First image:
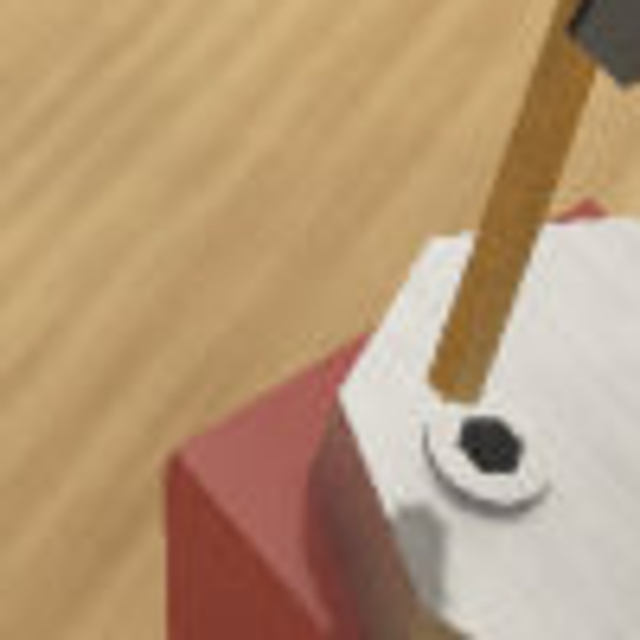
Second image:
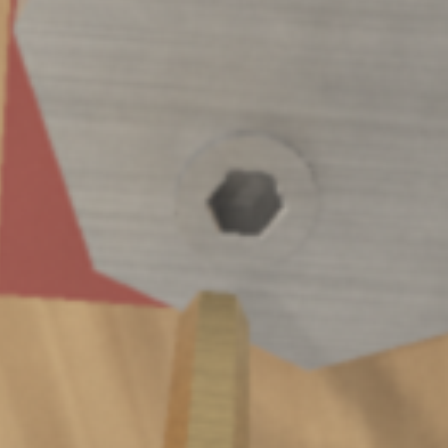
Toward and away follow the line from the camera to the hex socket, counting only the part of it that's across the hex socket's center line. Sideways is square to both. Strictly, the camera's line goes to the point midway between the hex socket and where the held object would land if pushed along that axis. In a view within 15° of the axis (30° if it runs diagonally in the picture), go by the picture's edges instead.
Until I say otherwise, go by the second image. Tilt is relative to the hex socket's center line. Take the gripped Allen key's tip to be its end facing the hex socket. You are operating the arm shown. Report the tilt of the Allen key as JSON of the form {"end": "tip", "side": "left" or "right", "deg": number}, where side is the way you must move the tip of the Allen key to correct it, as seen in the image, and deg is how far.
{"end": "tip", "side": "left", "deg": 4}
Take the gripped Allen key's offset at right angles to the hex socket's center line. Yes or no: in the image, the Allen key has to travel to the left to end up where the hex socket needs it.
No
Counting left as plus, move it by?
-6.0 mm
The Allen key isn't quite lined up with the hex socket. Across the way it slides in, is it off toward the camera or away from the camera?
away
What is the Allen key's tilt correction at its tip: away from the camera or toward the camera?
The tip needs 7° toward the camera.
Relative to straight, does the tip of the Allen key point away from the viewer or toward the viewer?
away
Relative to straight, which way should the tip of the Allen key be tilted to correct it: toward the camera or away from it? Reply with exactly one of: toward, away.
toward
